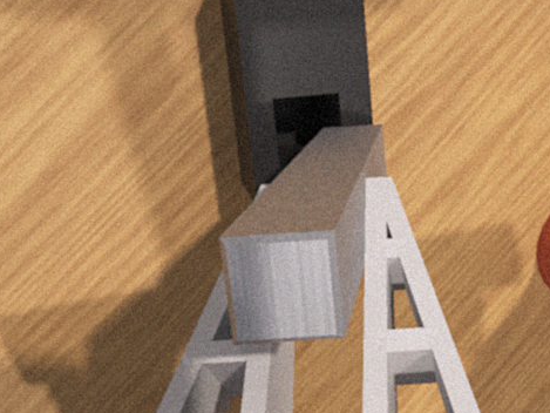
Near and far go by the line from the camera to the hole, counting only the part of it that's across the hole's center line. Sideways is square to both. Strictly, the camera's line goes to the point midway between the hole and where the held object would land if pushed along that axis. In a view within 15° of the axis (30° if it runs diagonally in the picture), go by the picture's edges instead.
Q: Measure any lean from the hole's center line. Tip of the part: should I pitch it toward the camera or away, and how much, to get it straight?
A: Toward, 17.3°

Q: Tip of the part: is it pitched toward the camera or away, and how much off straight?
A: Away, 17.3°

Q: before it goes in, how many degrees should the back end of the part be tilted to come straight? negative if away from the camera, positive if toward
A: -17.3°

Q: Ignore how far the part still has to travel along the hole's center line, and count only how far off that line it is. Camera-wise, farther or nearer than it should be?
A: Farther

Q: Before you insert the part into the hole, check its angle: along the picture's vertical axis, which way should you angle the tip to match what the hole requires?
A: Down
